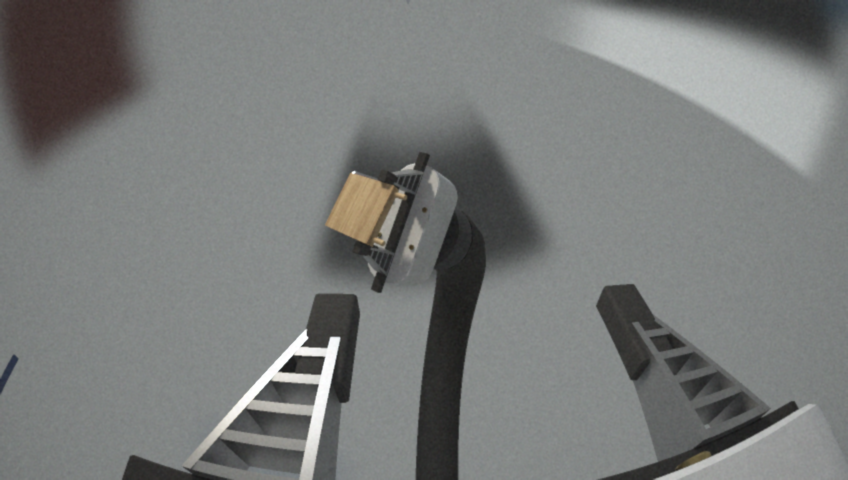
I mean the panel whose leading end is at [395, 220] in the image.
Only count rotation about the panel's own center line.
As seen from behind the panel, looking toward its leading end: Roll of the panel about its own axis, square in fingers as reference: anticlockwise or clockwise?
Anticlockwise
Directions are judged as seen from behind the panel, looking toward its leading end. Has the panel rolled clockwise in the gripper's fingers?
No
